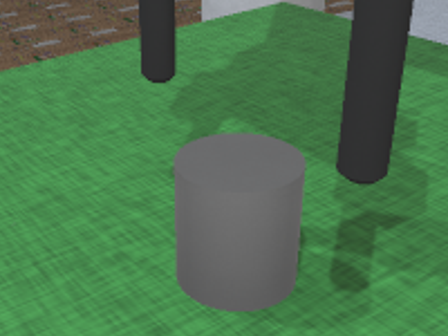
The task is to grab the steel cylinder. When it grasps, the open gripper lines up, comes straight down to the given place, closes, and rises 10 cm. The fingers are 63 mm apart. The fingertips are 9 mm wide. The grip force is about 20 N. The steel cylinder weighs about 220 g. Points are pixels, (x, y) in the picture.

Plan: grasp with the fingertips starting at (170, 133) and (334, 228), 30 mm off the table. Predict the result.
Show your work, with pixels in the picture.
Way in: clear.
The fingers overlap it by 5 mm from their tips.
Width at the pads: 31 mm
Once gripped, the pads press on it about 5° from head-on.
Weight: about 220 g
Center of mass: (237, 219), 1 mm horizontally from the middle of where it's gripped
The pads can hold that.
Answer: It's held firmly, and lifts cleanly.
